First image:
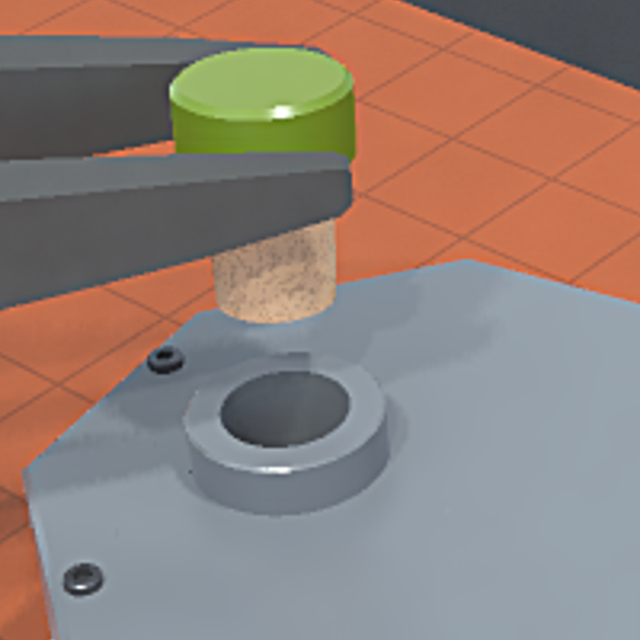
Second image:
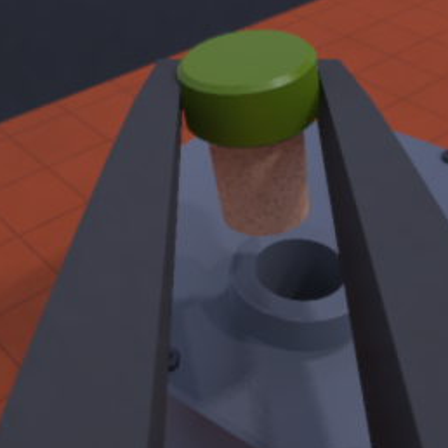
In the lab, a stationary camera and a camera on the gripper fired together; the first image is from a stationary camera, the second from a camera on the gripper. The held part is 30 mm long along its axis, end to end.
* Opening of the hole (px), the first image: [285, 408]
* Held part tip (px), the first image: [276, 296]
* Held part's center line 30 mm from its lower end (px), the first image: [261, 79]
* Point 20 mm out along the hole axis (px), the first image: [269, 279]
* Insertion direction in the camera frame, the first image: [0.03, 0.83, 0.55]
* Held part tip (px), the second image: [265, 209]
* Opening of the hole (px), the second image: [300, 268]
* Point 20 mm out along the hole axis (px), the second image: [305, 179]
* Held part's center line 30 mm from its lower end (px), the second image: [245, 57]
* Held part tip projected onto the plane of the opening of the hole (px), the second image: [263, 266]
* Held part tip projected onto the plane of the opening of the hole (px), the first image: [286, 378]
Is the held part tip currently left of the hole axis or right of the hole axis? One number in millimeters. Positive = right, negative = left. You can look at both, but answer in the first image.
0.6
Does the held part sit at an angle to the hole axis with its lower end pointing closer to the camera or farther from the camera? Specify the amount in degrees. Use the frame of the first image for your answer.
Closer, 7.7 deg
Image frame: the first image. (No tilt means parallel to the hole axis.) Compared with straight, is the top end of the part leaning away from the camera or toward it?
Away
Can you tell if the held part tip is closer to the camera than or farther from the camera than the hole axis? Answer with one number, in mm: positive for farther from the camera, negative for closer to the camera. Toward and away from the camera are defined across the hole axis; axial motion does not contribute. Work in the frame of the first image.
6.7
